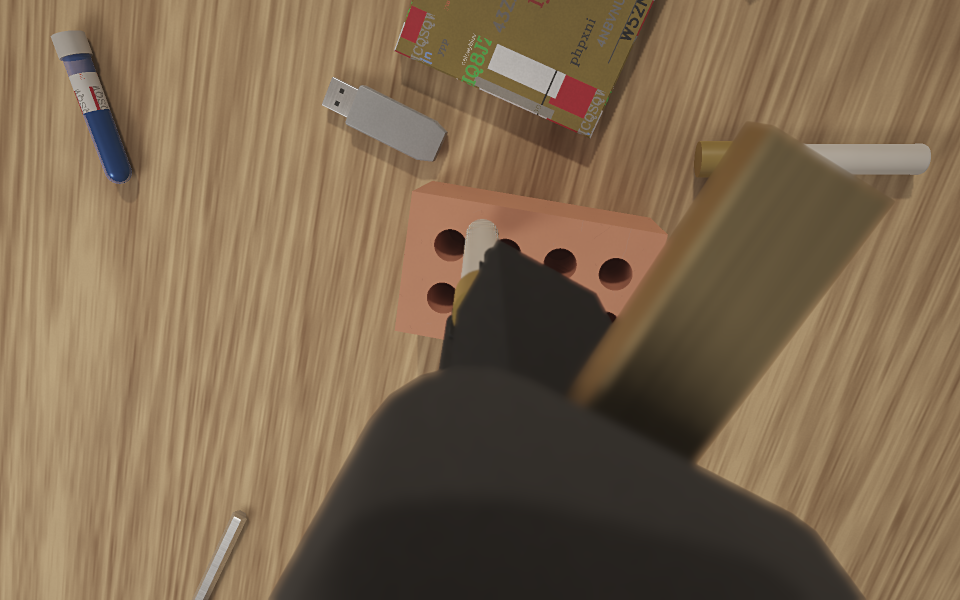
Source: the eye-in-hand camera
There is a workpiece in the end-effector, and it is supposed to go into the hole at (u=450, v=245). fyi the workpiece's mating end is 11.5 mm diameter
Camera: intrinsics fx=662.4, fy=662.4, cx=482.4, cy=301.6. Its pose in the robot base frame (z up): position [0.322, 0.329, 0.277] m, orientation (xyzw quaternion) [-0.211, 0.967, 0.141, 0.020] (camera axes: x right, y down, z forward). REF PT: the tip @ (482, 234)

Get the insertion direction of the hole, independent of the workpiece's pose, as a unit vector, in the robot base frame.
[0.00, 0.00, -1.00]

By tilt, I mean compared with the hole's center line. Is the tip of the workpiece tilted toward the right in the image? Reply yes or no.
no

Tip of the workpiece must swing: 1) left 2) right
2

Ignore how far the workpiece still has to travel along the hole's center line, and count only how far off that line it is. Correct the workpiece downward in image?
Yes

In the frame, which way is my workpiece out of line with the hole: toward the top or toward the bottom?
top

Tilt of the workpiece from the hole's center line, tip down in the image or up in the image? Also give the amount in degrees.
3° up

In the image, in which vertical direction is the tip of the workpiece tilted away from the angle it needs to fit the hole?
Up

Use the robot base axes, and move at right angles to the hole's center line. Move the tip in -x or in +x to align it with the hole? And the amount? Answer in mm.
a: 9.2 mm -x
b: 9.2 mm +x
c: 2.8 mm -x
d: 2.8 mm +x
b

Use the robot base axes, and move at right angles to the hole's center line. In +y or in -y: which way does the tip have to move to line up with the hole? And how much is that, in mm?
9.9 mm +y

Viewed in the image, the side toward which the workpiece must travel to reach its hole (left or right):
Left

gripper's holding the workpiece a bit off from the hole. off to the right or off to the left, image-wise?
to the right

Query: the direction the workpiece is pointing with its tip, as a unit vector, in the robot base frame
[0.11, -0.01, -0.99]

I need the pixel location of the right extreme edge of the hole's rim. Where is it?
(466, 245)

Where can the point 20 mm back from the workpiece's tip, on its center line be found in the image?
(482, 248)

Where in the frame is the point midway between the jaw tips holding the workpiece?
(482, 294)

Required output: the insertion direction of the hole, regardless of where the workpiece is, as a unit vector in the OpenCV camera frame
[0.10, -0.26, 0.96]

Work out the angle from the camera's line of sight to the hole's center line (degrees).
13

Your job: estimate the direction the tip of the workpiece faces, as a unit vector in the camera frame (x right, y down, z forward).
[0.00, -0.32, 0.95]

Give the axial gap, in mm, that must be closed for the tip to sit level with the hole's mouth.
Can't tell exactly when looking along the axis: probably 4 to 29 mm. A side view would settle it.

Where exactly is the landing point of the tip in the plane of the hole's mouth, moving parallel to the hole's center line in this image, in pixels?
(484, 231)

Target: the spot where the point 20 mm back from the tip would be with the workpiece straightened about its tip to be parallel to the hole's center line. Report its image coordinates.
(476, 245)
